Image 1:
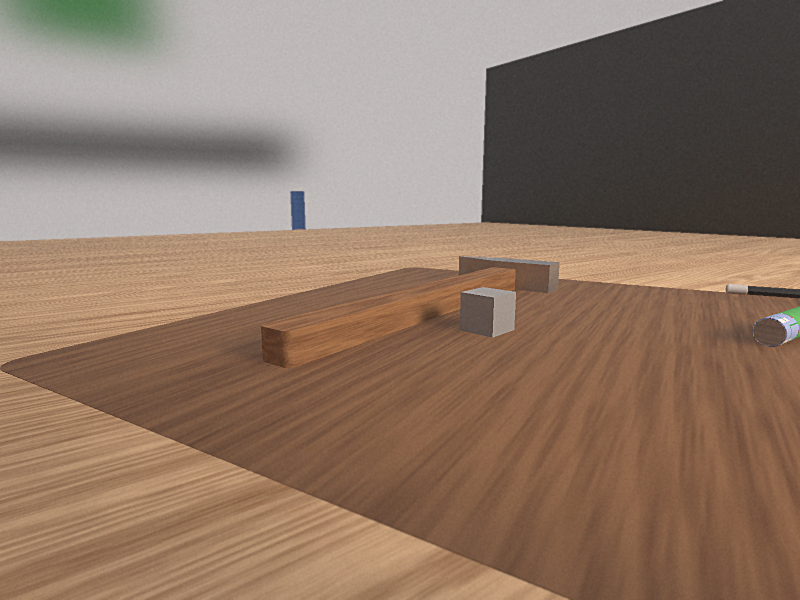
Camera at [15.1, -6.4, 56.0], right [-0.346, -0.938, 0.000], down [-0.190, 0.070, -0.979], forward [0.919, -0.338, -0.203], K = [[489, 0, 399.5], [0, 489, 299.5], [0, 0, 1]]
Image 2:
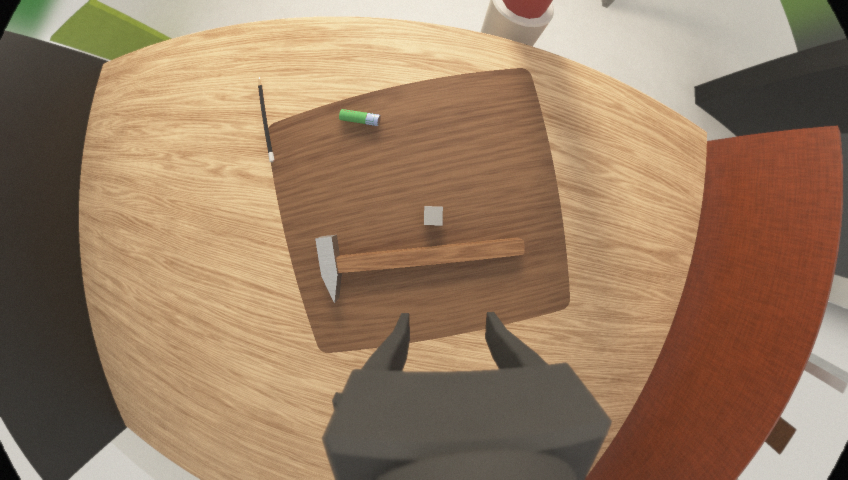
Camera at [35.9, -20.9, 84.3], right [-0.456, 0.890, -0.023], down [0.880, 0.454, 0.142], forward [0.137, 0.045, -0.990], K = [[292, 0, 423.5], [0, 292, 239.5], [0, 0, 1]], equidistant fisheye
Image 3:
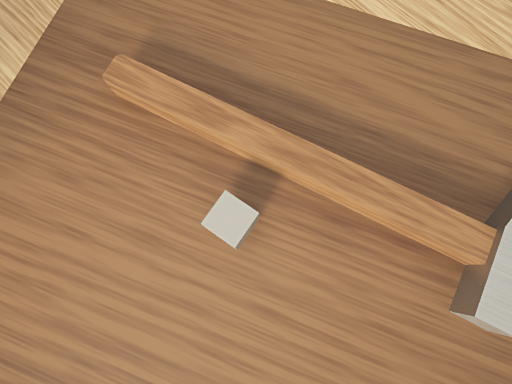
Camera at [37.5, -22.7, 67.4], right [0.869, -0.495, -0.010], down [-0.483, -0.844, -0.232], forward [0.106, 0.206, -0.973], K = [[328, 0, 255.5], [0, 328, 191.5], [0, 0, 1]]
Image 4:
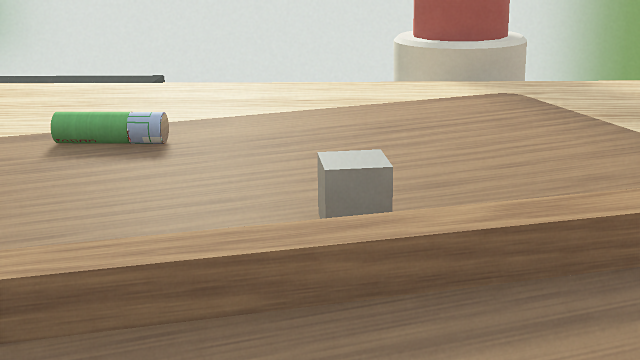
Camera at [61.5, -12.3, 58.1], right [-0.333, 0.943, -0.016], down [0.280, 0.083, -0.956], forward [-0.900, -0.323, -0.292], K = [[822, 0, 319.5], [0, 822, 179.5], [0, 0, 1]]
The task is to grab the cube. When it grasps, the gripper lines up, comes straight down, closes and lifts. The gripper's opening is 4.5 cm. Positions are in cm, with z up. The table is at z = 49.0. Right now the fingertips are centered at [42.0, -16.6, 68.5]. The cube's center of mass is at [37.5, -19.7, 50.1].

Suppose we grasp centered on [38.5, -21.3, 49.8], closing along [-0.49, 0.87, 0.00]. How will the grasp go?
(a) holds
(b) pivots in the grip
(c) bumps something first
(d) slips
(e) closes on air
c
